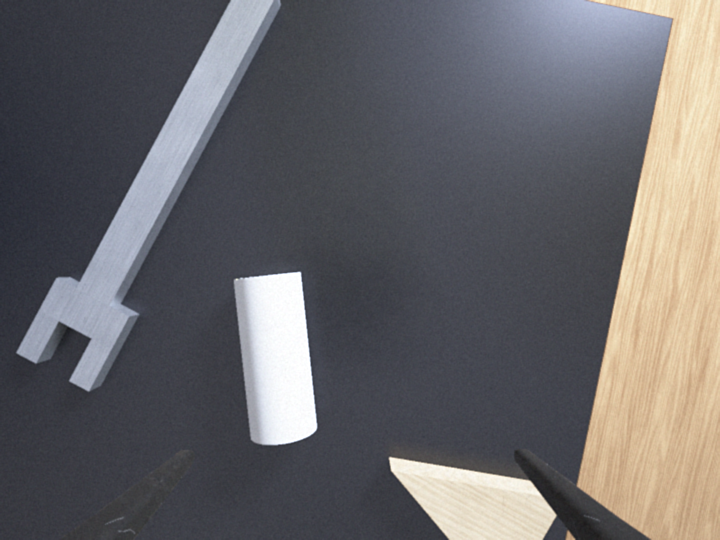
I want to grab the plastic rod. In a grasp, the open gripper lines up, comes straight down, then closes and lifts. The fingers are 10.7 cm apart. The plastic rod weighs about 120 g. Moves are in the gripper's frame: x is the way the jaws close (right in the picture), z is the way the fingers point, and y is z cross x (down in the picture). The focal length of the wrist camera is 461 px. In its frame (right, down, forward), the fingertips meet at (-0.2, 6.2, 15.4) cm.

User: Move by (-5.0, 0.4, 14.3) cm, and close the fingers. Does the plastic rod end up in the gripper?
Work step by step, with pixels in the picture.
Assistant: Open fingertips: (193, 370) and (359, 370)
Their height above the table: 1.4 cm
Way in: clear.
The fingers overlap it by 2.8 cm from their tips.
Width at the pads: 4.1 cm
Once gripped, the pads press on it about 5° from head-on.
Weight: about 120 g
Center of mass: (275, 353), 1.2 cm horizontally from the middle of where it's gripped
The pads can hold that.
Answer: Yes

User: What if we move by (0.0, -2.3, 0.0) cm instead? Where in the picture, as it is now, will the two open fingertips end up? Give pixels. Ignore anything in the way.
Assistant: (194, 387) and (514, 387)

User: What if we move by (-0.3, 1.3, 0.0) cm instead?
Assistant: (185, 495) and (505, 494)

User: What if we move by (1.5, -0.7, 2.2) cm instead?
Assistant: (255, 413) and (534, 413)

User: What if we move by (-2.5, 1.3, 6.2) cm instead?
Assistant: (187, 427) and (415, 427)
